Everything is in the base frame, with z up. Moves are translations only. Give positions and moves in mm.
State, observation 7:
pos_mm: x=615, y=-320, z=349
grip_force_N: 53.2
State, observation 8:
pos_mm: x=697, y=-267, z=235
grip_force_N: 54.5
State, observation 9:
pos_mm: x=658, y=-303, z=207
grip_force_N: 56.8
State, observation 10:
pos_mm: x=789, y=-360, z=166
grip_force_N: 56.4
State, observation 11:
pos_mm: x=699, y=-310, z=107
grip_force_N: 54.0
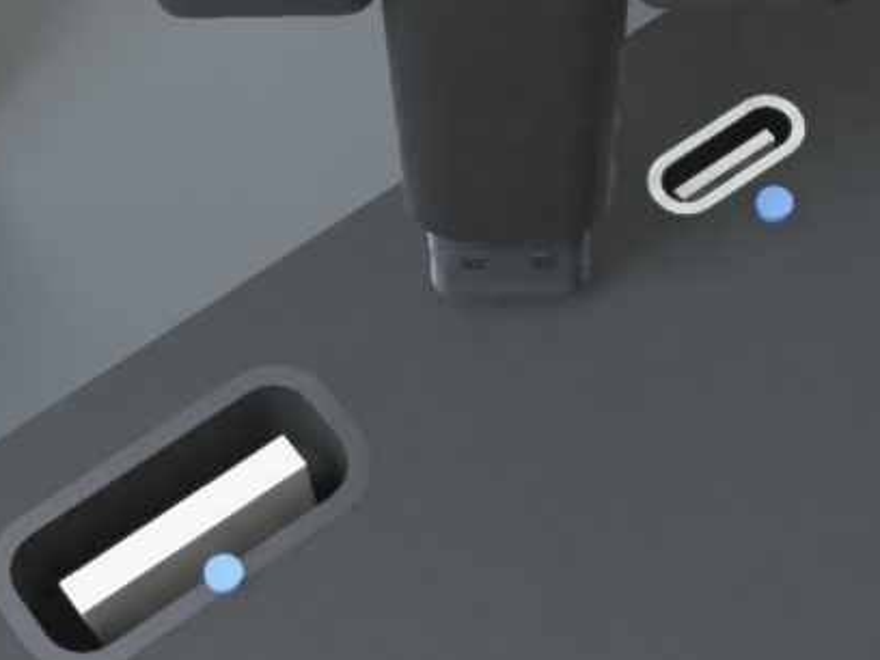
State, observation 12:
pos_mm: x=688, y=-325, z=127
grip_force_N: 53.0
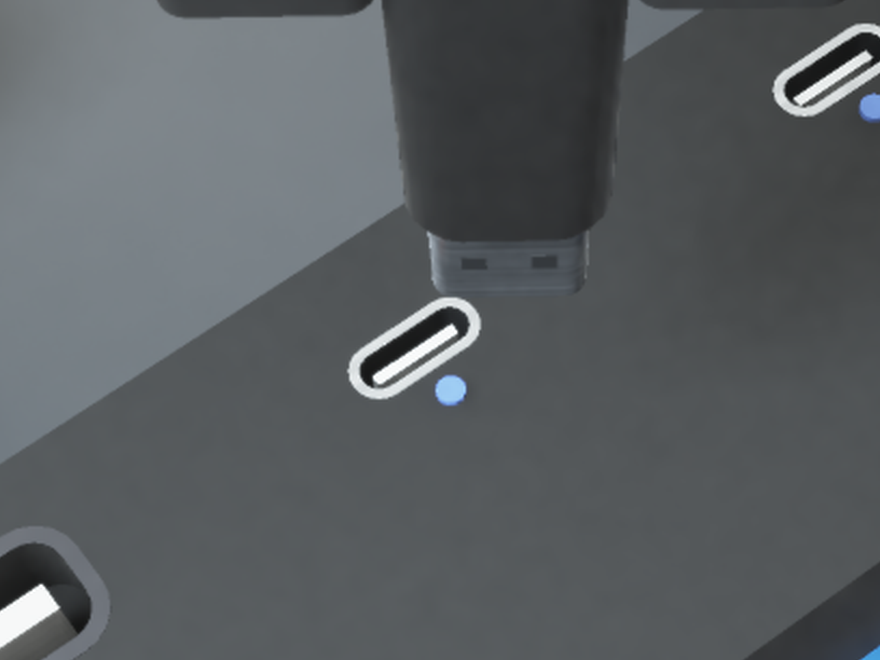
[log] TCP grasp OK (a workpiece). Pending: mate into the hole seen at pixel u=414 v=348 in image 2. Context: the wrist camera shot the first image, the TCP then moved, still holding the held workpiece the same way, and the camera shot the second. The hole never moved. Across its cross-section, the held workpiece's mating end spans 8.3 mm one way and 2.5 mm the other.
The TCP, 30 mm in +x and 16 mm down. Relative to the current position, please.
x=30, y=0, z=-16

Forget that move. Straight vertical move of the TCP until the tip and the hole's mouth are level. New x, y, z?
x=688, y=-325, z=106

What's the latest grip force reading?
53.0 N

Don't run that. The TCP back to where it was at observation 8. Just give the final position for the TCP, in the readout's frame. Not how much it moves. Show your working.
Now at x=688, y=-325, z=127
Move by x=9, y=58, z=108
x: 688 + 9 = 697
y: -325 + 58 = -267
z: 127 + 108 = 235
Final answer: x=697, y=-267, z=235
